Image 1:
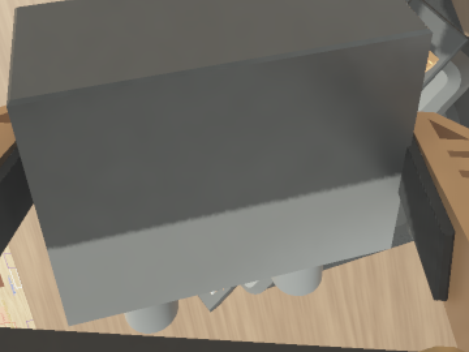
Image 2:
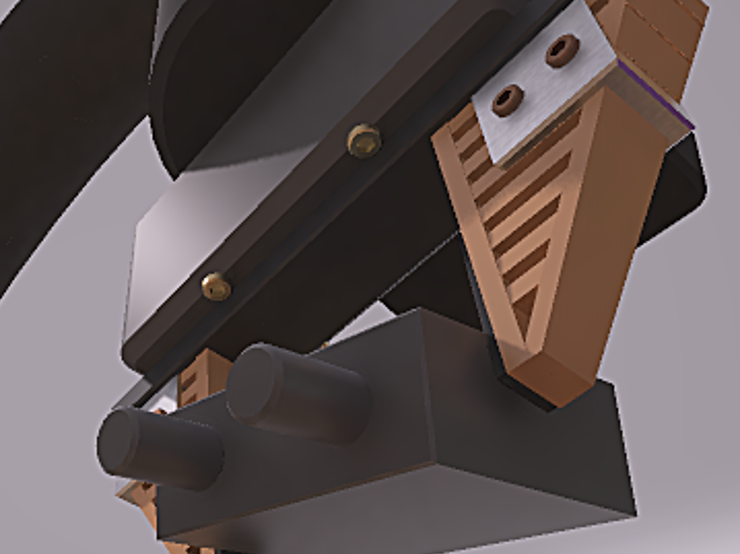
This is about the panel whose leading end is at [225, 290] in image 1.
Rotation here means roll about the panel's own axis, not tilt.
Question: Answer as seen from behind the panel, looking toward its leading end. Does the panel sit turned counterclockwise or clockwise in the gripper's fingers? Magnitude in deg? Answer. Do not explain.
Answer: 17.6° counterclockwise
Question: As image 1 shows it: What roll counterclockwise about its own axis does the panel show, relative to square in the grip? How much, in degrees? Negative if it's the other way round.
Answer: 17.6
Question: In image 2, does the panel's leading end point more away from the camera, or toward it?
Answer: Toward
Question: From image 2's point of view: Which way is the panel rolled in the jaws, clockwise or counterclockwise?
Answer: Clockwise
